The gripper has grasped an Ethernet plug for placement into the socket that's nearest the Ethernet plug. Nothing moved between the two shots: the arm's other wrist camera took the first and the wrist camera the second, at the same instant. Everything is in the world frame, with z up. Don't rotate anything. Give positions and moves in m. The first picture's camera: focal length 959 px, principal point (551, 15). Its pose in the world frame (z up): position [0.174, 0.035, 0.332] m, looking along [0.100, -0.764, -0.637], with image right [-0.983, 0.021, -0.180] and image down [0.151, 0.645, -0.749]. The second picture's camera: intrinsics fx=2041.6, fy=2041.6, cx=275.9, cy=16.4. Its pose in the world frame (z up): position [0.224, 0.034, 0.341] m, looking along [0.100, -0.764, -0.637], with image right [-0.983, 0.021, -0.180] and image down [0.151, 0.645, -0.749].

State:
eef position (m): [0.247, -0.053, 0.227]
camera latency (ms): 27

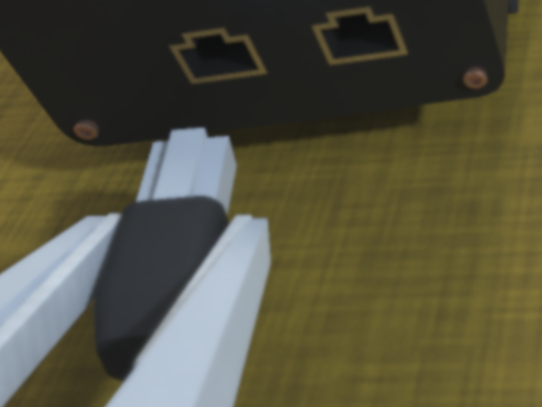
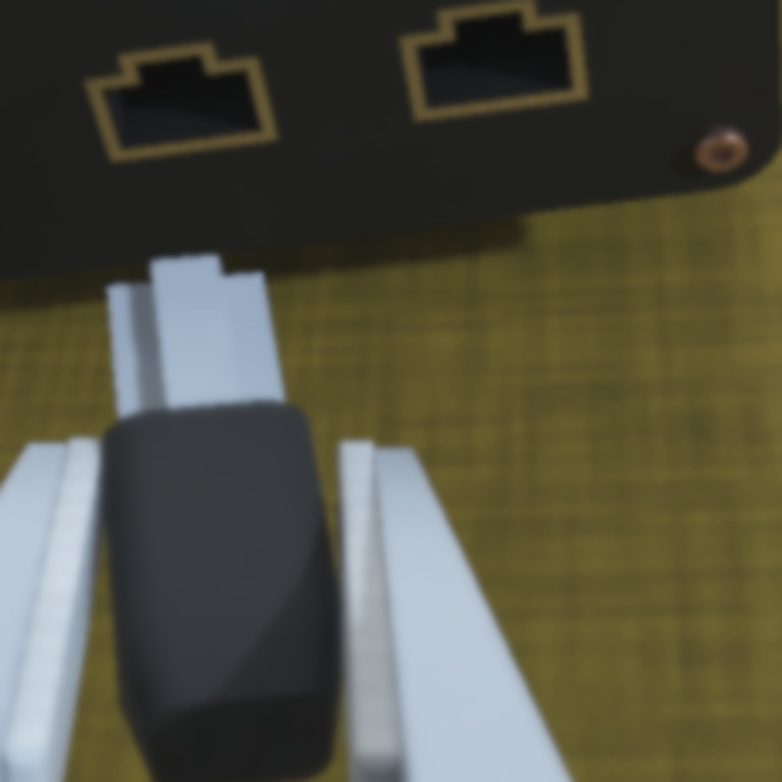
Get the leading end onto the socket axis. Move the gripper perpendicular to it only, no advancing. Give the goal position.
[0.247, -0.053, 0.230]

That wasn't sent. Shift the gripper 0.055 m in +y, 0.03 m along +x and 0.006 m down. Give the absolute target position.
[0.277, 0.002, 0.221]
